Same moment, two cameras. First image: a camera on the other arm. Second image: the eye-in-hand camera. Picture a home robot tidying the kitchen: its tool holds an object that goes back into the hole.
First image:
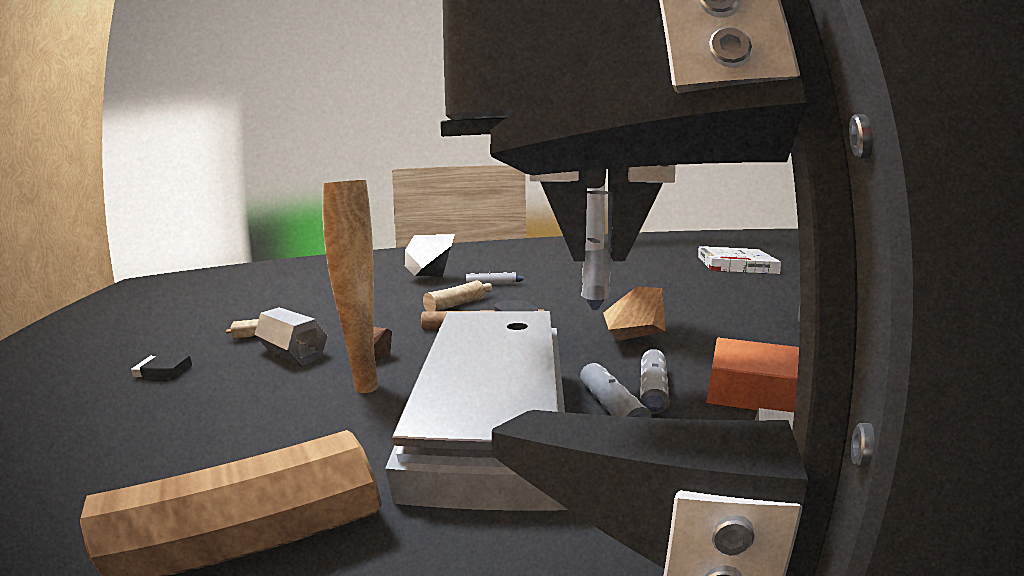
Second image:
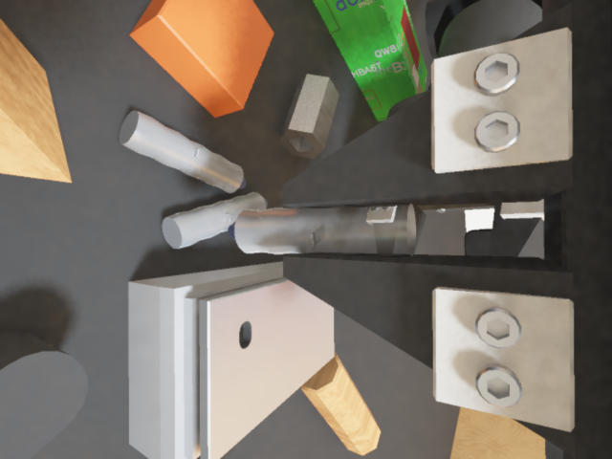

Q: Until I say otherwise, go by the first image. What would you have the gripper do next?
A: Turn the object 19.6° clockwise, as seen from its back end. Move the object 31 mm to the left and 11 mm toward the viewer. Then push it straight in.
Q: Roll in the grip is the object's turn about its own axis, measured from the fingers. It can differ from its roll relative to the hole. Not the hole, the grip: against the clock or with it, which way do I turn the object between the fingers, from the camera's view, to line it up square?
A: with
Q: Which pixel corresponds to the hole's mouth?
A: (517, 326)
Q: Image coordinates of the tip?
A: (594, 308)
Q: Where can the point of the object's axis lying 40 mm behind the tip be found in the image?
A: (598, 212)
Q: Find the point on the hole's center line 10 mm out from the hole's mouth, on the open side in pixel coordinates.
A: (516, 302)
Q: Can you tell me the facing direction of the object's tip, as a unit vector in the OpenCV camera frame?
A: [0.02, 0.93, 0.36]
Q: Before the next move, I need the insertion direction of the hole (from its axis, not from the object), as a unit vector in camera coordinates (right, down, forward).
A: [0.02, 0.93, 0.36]
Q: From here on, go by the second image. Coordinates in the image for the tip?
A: (230, 231)
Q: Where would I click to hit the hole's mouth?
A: (245, 334)
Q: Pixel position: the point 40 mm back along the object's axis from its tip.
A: (373, 230)
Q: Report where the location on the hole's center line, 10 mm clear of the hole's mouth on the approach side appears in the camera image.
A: (272, 340)
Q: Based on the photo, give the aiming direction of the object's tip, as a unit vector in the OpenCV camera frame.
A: [-0.88, 0.01, 0.47]
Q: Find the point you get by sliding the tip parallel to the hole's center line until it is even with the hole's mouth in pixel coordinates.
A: (222, 231)
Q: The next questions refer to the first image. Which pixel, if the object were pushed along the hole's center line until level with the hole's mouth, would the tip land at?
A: (594, 315)
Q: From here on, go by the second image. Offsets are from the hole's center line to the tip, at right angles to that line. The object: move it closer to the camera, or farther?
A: Farther
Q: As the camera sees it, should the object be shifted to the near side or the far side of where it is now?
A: the far side
